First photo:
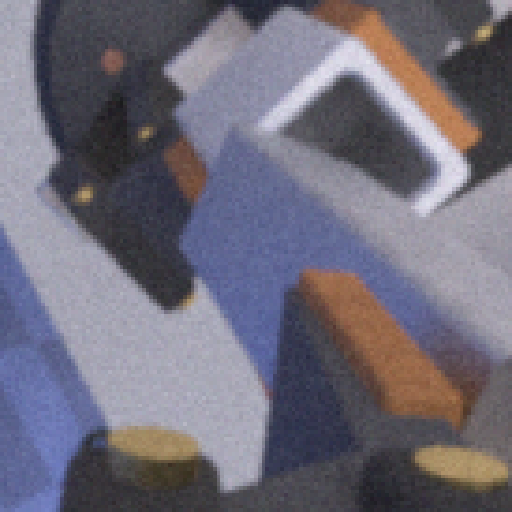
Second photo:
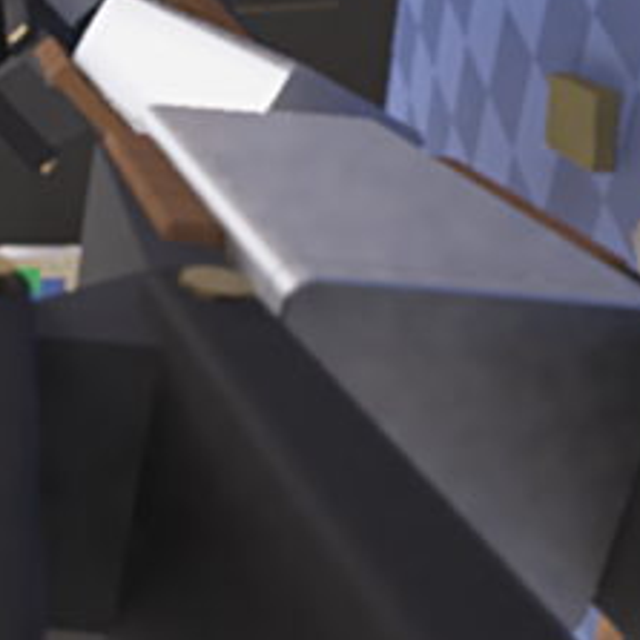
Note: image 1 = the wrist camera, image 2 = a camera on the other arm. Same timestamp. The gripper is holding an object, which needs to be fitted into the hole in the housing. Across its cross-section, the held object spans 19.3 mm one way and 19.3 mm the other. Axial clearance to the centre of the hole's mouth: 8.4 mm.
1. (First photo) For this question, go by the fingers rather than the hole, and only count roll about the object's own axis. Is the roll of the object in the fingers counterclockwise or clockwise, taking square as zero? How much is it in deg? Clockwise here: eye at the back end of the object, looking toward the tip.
clockwise, 17.5°
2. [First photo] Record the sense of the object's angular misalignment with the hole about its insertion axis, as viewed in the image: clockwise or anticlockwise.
anticlockwise
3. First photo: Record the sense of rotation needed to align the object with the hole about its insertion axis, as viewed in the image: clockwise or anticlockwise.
clockwise
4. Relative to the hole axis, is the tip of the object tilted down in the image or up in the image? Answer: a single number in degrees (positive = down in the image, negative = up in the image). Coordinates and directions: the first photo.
-0.2
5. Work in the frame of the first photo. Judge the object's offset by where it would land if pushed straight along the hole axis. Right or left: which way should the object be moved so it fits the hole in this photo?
right
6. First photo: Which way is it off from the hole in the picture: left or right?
Left
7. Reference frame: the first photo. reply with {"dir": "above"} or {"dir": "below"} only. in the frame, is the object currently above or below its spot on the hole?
{"dir": "below"}
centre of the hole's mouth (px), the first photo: [340, 171]
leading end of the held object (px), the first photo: [269, 210]
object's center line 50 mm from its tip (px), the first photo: [366, 311]
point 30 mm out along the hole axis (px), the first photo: [390, 216]
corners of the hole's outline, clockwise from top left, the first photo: [241, 170], [349, 69], [440, 172], [332, 268]
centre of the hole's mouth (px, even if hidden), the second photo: [239, 224]
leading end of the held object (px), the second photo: [316, 170]
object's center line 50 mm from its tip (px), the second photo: [203, 94]
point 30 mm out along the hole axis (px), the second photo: [181, 155]
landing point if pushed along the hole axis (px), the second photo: [341, 191]
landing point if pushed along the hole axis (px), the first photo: [260, 198]
